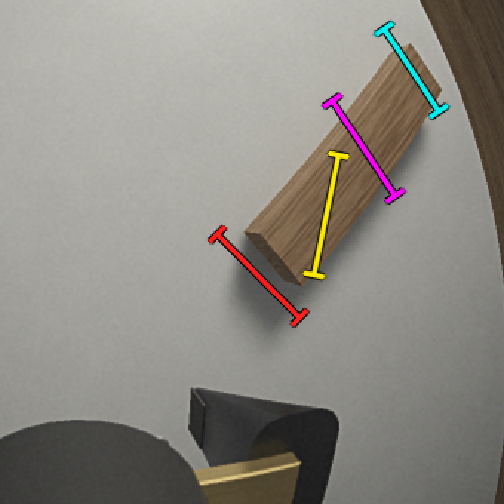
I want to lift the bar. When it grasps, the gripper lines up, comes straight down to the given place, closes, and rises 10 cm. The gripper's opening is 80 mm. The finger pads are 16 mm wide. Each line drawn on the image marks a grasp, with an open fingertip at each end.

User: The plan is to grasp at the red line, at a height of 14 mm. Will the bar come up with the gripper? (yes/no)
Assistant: no
